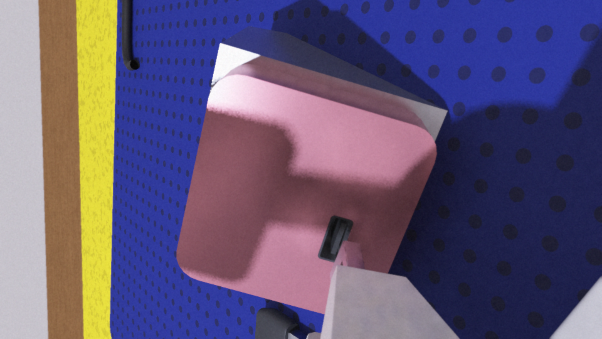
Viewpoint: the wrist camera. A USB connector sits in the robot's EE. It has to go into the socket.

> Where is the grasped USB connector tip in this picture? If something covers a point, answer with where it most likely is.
(344, 258)
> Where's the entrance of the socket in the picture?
(335, 239)
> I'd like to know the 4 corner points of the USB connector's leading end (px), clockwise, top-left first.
(343, 239), (360, 242), (345, 276), (329, 273)
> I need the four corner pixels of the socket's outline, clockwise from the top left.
(333, 216), (351, 222), (337, 261), (319, 256)
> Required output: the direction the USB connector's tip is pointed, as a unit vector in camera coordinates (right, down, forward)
[-0.02, -0.54, 0.84]
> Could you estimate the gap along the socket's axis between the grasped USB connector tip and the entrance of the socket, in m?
0.0047 m
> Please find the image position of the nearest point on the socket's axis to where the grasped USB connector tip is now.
(335, 249)
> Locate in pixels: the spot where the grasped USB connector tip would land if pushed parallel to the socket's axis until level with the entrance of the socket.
(344, 248)
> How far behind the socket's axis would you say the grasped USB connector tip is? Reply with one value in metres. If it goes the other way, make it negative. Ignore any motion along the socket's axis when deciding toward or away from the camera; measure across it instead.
0.0029
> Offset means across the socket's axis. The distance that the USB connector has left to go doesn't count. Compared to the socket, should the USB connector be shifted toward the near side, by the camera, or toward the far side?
Toward the near side, 2.9 mm.
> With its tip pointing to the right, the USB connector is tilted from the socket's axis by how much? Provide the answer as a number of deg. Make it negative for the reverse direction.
-4
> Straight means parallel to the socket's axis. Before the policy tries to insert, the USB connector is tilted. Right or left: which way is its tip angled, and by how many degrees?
Left, 4 degrees
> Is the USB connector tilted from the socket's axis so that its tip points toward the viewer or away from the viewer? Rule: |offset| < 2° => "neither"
toward
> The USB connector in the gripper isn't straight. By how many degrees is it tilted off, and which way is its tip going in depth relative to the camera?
11°, tip toward the camera
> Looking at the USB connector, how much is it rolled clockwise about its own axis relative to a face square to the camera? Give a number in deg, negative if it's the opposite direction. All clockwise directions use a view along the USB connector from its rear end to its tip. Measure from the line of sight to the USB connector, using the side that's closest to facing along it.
24
